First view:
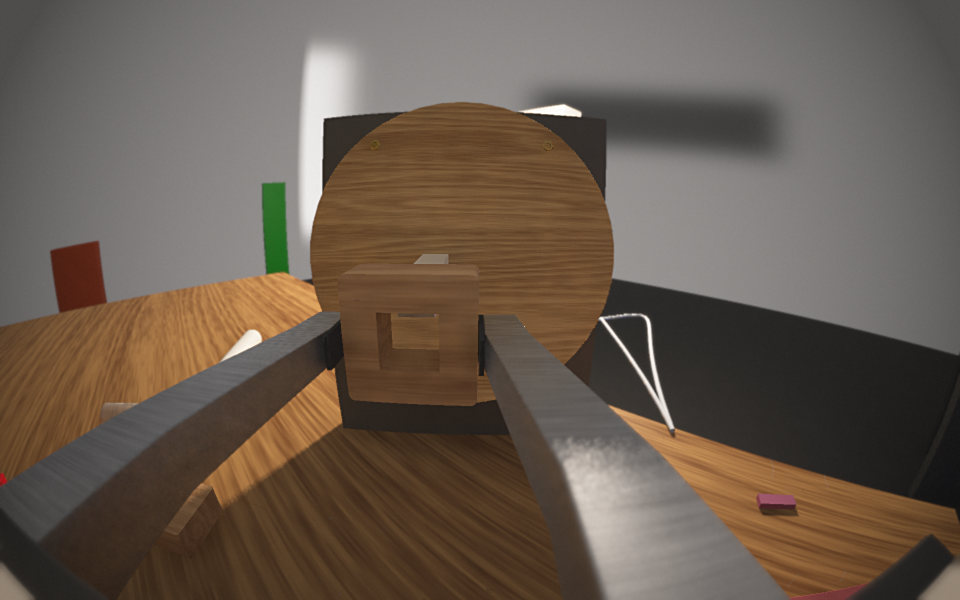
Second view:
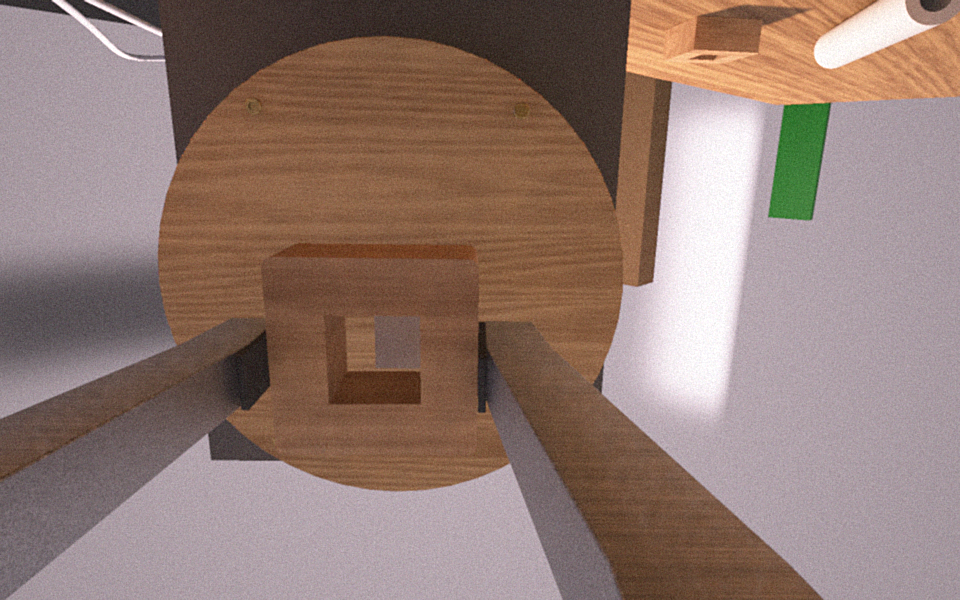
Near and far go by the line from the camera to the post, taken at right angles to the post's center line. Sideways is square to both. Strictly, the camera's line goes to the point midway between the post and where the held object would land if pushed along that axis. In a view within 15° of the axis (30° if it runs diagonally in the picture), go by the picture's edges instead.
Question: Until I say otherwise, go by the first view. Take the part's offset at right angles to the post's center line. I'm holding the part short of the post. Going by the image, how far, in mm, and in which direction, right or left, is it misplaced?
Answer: 4.4 mm, right
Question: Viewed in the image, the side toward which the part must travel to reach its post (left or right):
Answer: Left
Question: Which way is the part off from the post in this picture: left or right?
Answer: right
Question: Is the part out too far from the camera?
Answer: Yes
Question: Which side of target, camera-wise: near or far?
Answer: Far.
